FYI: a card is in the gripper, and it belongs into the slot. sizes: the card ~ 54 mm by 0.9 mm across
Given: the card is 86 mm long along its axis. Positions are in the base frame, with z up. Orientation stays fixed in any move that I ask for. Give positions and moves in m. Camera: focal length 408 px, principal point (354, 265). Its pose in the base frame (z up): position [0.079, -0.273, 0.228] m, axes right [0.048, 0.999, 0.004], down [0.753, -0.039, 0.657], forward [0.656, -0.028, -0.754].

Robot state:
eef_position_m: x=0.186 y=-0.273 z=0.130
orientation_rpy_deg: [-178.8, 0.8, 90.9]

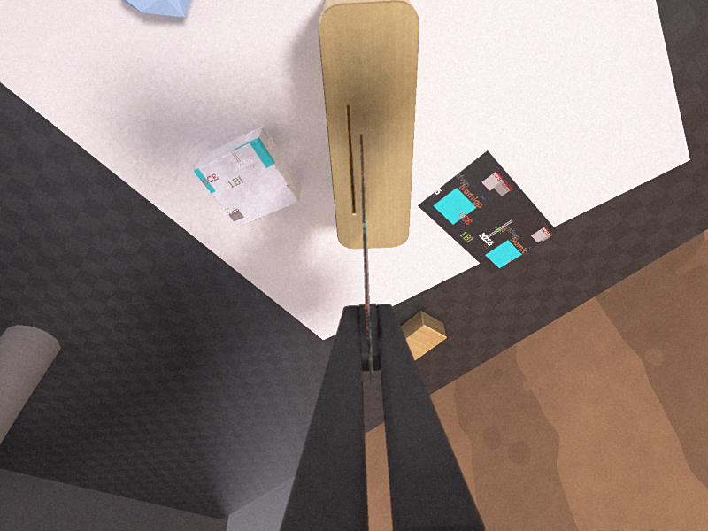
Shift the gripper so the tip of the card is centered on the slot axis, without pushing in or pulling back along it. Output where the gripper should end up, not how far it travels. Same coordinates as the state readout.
x=0.178 y=-0.278 z=0.130
